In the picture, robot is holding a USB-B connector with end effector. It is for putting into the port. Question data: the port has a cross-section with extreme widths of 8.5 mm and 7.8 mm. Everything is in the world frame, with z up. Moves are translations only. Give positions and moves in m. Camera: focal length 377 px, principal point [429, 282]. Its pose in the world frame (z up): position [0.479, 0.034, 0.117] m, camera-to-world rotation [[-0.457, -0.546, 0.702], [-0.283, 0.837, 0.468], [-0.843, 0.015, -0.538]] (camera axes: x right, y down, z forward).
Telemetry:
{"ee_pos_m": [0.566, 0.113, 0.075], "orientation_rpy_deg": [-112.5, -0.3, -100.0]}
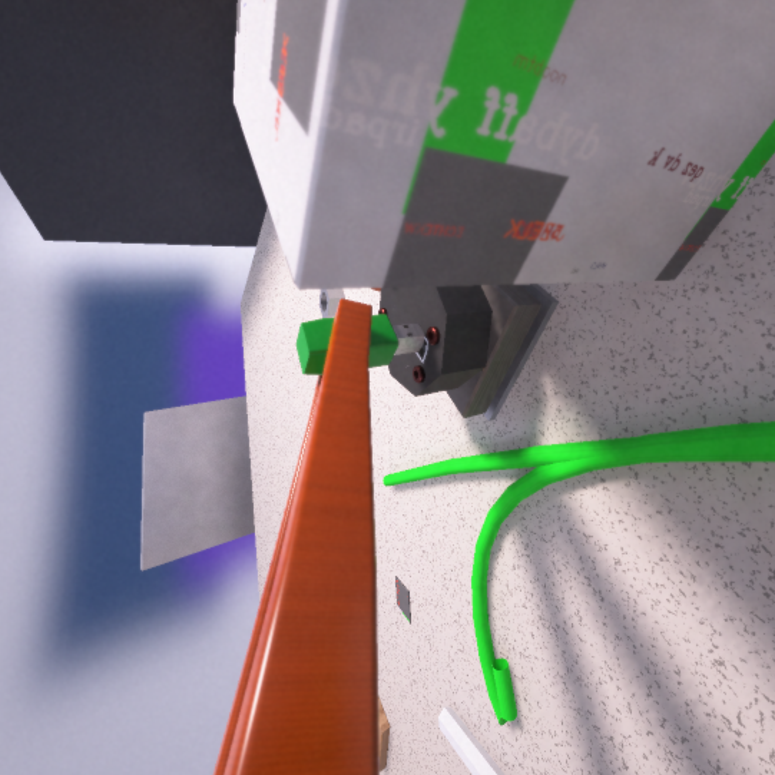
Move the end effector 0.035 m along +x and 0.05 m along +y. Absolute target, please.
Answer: [0.601, 0.163, 0.075]
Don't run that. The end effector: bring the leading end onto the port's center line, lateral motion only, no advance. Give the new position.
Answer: [0.567, 0.119, 0.075]
